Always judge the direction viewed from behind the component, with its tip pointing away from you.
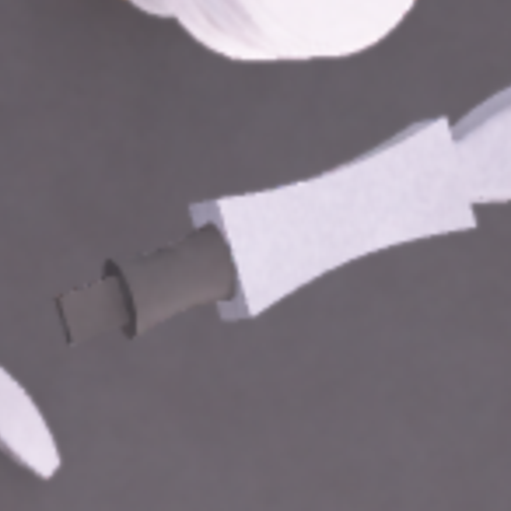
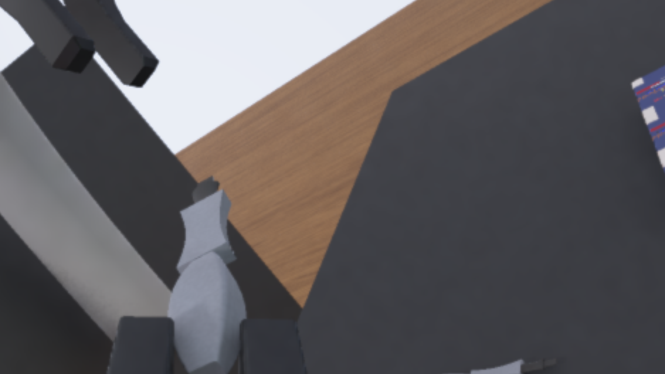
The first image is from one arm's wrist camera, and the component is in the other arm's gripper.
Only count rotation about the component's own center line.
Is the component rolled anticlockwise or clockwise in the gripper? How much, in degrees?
Anticlockwise, 30°

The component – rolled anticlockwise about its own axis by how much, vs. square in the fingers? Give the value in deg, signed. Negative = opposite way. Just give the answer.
30
